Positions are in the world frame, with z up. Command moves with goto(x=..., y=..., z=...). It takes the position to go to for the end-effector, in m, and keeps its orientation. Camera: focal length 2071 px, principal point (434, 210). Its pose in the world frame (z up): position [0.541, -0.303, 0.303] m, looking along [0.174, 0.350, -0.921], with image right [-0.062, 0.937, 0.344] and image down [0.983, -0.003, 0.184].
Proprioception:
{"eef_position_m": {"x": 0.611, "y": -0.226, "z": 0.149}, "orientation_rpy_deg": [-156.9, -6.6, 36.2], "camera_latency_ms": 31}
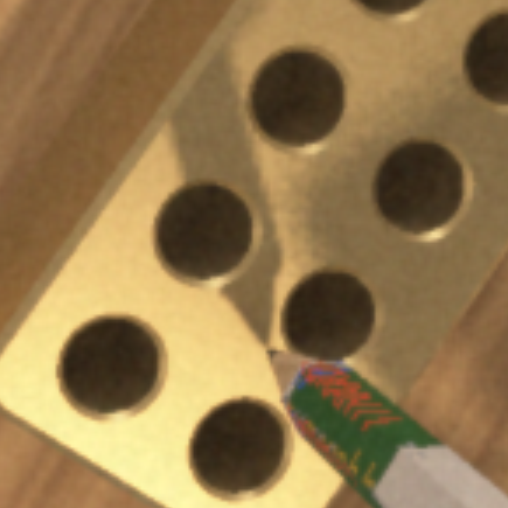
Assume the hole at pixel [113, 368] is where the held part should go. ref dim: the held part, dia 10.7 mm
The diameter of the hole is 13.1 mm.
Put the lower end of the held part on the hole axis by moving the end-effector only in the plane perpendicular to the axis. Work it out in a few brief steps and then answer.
Now at {"x": 0.611, "y": -0.226, "z": 0.149}
Move by {"x": 0.002, "y": -0.021, "z": 0.000}
x: 0.611 + 0.002 = 0.613
y: -0.226 - 0.021 = -0.247
z: 0.149 + 0.000 = 0.149
So: goto(x=0.613, y=-0.247, z=0.149)
